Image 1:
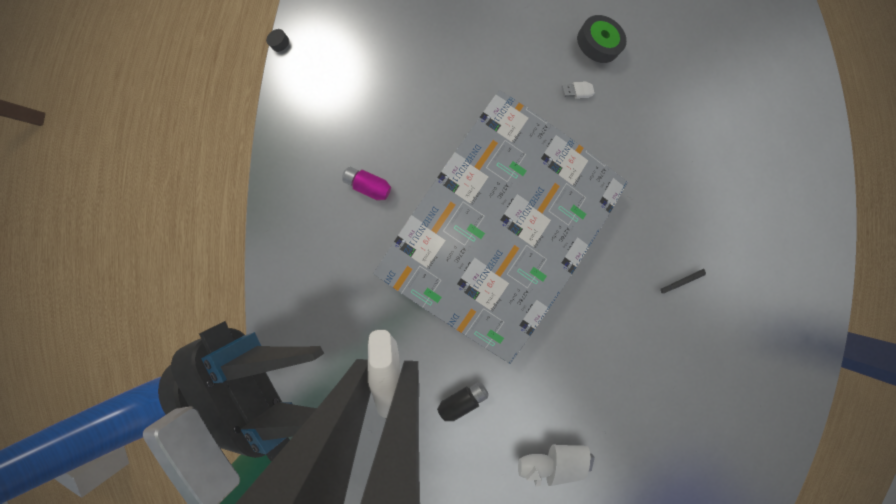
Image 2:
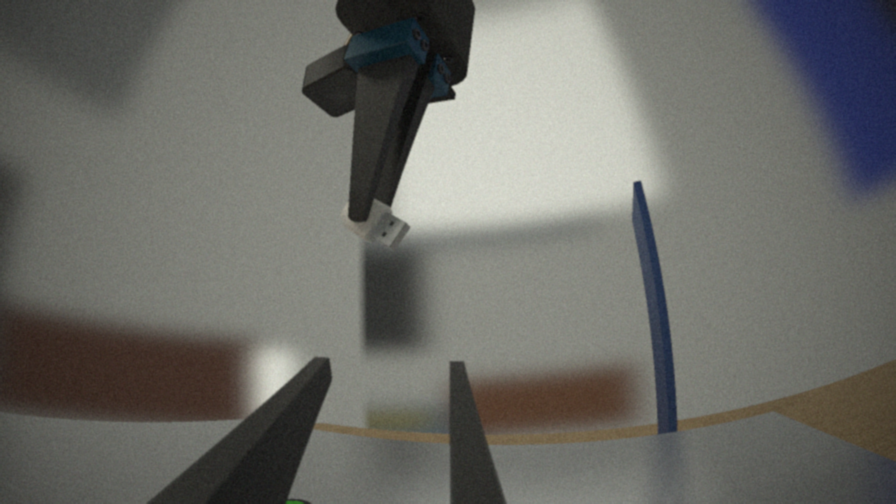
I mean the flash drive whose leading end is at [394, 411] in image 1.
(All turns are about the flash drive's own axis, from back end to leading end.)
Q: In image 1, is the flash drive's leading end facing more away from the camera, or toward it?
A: away
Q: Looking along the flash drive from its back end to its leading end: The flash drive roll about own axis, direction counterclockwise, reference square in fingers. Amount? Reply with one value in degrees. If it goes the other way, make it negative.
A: 8.7
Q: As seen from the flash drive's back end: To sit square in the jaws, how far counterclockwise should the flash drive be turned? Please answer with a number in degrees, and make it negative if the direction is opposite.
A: -8.7
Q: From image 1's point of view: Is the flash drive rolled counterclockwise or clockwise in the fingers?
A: counterclockwise
